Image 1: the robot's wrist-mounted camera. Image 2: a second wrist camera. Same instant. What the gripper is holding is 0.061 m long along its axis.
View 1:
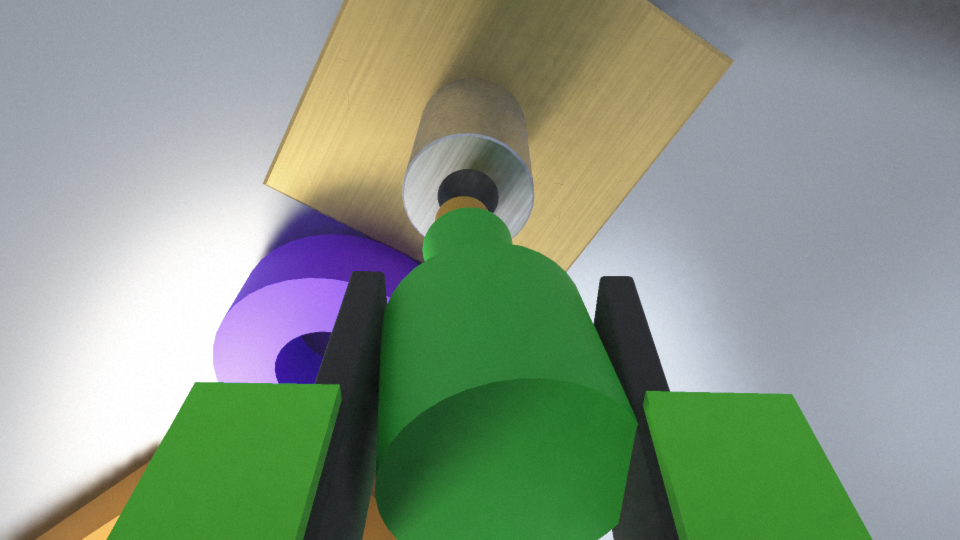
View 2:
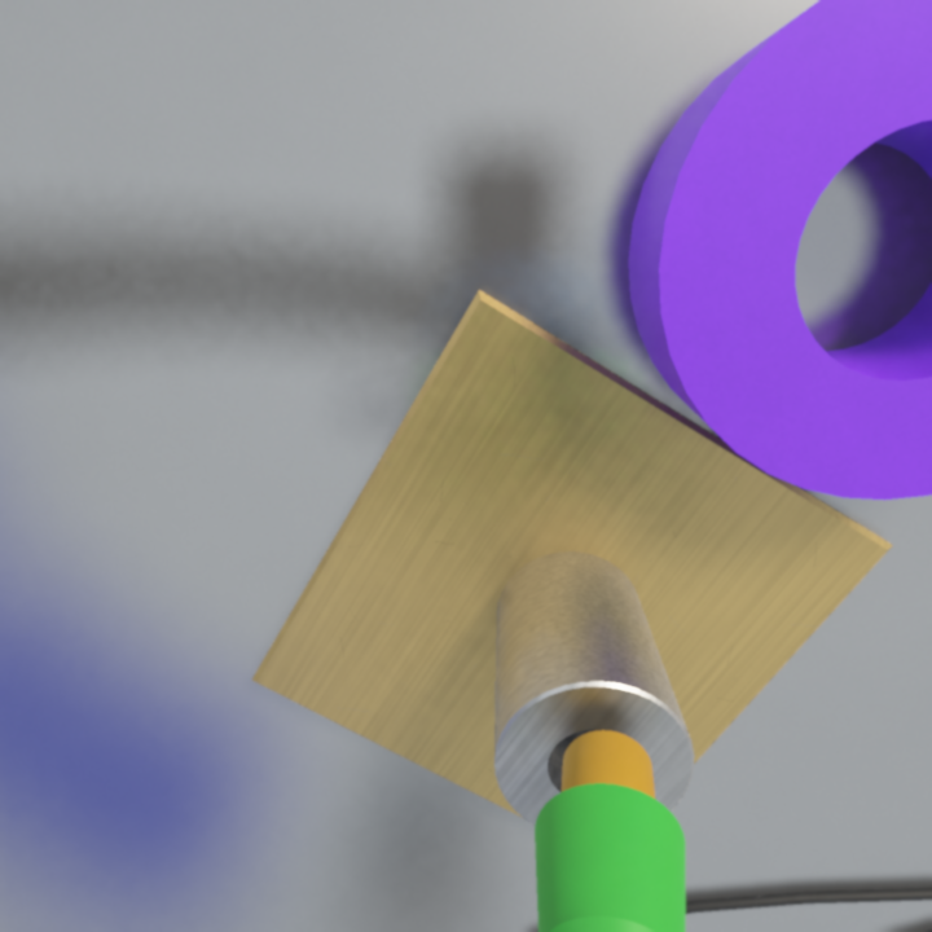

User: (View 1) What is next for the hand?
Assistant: Swing the gripped component's rear end 7 deg left and 2 deg farther from the camera, pivoting on its leading end. Shift the gripped component 0.7 mm right and 3.4 mm closer to the camera. Then slide it straight in.
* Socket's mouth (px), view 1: (468,197)
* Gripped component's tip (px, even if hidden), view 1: (462,220)
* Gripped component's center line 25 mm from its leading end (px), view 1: (476,293)
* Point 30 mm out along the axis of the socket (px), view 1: (461,287)
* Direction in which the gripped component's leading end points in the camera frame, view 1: [-0.11, -0.51, 0.85]
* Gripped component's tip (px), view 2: (607,763)
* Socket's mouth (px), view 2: (593,767)
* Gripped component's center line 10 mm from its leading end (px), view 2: (608,835)
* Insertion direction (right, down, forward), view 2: [0.05, -0.33, 0.94]
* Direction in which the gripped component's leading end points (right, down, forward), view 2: [0.18, -0.35, 0.92]
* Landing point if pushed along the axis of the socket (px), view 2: (603,745)
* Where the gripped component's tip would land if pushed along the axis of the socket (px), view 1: (463,213)
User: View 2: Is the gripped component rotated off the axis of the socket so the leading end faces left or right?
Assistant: Right
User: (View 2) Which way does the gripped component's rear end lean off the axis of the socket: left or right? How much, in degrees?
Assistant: 8 deg left
